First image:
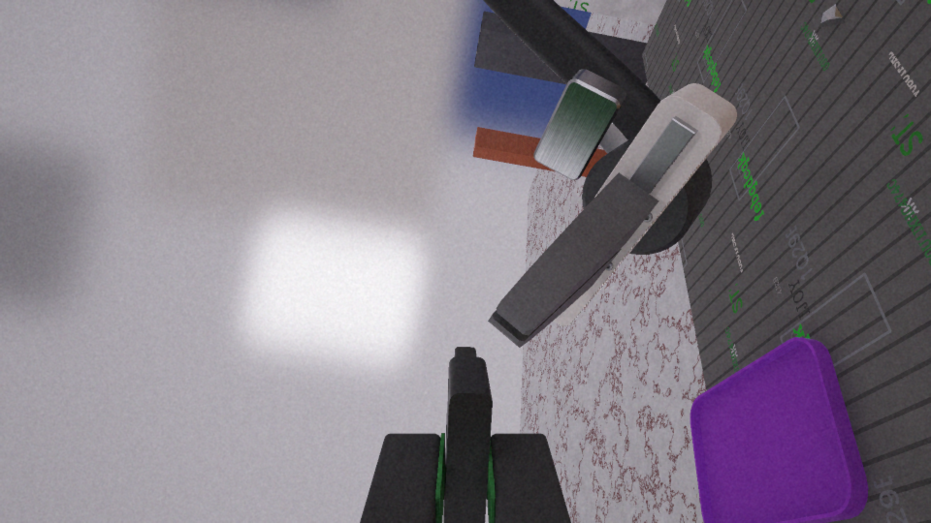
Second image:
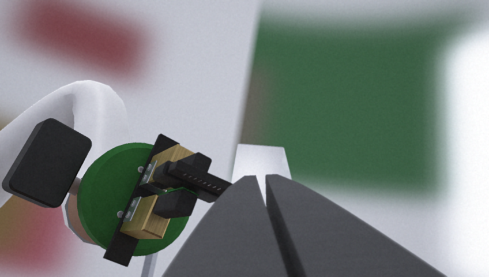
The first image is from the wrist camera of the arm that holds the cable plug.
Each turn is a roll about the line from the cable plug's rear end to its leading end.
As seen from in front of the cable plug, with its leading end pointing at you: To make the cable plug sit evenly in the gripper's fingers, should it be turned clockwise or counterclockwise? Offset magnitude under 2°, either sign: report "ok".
clockwise
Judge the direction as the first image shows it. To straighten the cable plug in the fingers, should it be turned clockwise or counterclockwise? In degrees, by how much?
3° counterclockwise
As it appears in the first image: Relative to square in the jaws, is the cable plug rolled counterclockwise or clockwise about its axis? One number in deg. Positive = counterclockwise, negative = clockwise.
-3
